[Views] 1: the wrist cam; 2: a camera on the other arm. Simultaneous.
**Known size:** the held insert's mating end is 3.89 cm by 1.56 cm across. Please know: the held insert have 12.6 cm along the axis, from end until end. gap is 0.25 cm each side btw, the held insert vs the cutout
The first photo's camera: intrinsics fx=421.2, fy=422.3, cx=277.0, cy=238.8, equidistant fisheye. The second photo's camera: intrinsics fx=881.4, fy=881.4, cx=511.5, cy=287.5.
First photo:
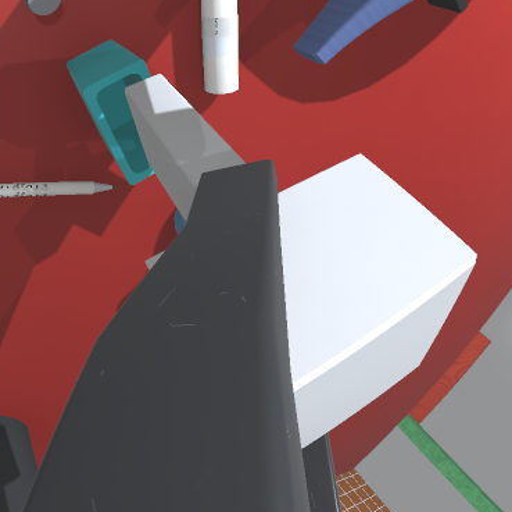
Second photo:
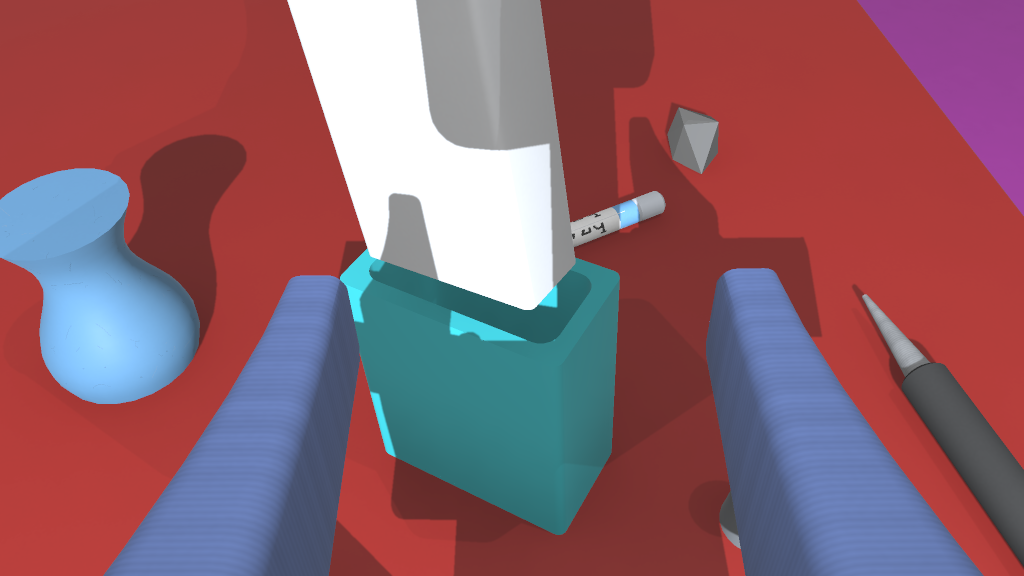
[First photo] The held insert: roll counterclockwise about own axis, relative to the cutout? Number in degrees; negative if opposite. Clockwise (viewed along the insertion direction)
-4

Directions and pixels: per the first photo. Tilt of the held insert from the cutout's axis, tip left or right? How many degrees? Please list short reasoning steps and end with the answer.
Tip at (154, 121)
50 mm back along its center line: (207, 191)
If it were straight, that would be at (205, 173)
The difference has a component of 0.4 px right
At about 3.06 px/mm, that's 0.4 / 3.06 = 0.1 mm
Its rear end leans asin(0.1 / 50) = 0° that way
=> 0°

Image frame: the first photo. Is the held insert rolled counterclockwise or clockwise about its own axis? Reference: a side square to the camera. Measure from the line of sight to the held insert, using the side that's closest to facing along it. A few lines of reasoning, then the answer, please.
Across its tip, its midline runs from (137, 129) to (172, 114)
Square to the camera, that would run from (139, 133) to (170, 110)
So it's rolled about 17° clockwise
=> clockwise

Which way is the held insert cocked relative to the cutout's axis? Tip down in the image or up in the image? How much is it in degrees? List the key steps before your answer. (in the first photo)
Tip at (154, 121)
50 mm back along its center line: (207, 191)
If it were straight, that would be at (205, 173)
The difference has a component of 18.5 px down in the image
At about 2.75 px/mm, that's 18.5 / 2.75 = 6.7 mm
Its rear end leans asin(6.7 / 50) = 8° that way, so its tip points up in the image
=> up, 8°

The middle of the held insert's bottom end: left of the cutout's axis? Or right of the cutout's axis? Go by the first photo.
right

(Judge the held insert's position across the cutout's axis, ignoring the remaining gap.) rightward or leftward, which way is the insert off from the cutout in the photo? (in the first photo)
rightward

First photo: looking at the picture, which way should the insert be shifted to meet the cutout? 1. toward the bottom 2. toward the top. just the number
1
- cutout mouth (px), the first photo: (135, 125)
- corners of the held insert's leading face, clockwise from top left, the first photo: (123, 88), (161, 72), (182, 151), (149, 166)
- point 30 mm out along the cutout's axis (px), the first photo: (157, 151)
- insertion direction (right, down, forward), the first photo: [-0.54, -0.54, 0.65]
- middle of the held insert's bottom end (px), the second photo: (468, 257)
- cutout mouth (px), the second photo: (478, 277)
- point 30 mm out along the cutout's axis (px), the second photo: (464, 157)
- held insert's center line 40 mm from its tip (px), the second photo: (422, 60)
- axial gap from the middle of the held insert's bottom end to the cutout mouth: 12.0 mm
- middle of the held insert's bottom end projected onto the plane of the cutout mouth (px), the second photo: (474, 301)
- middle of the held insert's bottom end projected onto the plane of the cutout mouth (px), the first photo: (146, 113)

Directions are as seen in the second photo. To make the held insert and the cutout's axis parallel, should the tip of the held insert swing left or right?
left

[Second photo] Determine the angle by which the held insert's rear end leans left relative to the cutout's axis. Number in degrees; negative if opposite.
5
